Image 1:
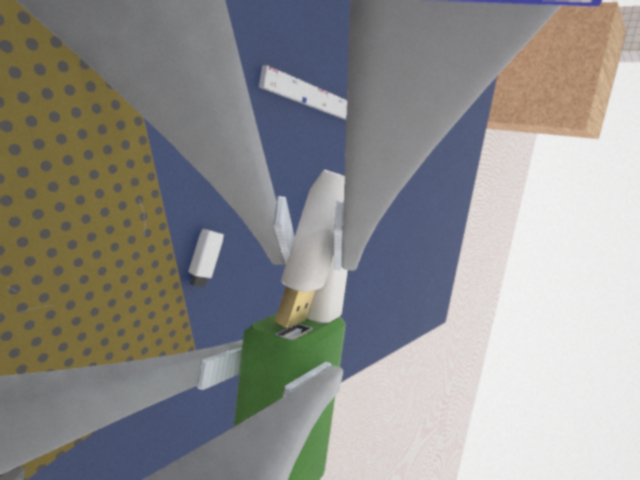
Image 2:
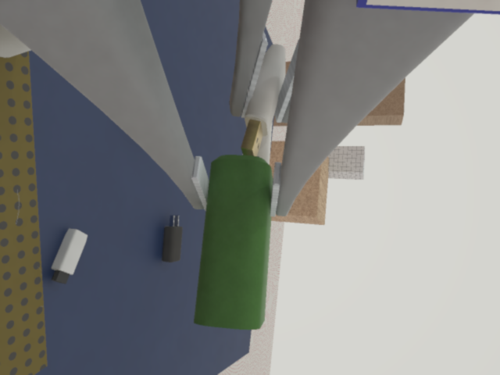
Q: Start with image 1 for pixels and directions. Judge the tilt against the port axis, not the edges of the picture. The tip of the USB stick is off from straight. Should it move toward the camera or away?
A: toward
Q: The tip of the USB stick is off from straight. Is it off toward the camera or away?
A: away
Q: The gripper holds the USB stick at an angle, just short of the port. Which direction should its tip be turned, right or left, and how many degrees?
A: Right, 10.8 degrees
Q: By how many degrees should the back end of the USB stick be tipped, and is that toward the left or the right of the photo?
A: 10.8°, toward the left.
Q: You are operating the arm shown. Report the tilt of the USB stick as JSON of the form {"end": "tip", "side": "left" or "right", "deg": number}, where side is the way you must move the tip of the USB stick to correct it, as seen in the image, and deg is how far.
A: {"end": "tip", "side": "right", "deg": 10.8}
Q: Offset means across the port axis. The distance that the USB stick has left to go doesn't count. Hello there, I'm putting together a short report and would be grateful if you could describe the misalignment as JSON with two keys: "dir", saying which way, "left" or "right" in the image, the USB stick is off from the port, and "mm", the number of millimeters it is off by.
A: {"dir": "left", "mm": 2}
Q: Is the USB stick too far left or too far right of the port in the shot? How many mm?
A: Left, 2 mm
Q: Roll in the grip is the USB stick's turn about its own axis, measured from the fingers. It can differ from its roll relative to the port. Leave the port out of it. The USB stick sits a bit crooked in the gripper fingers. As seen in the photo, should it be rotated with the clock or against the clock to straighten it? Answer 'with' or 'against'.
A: against
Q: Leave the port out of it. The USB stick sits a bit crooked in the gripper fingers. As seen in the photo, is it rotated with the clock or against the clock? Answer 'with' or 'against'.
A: with
